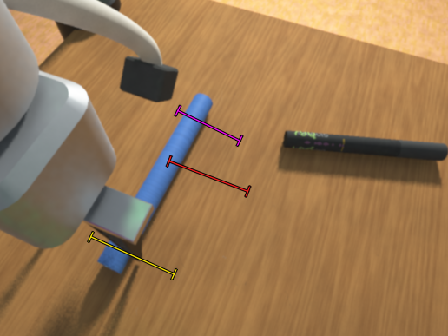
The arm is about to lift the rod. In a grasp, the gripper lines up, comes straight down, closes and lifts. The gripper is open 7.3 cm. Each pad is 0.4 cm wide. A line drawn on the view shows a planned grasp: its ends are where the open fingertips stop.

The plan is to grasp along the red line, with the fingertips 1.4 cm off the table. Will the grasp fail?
Yes.
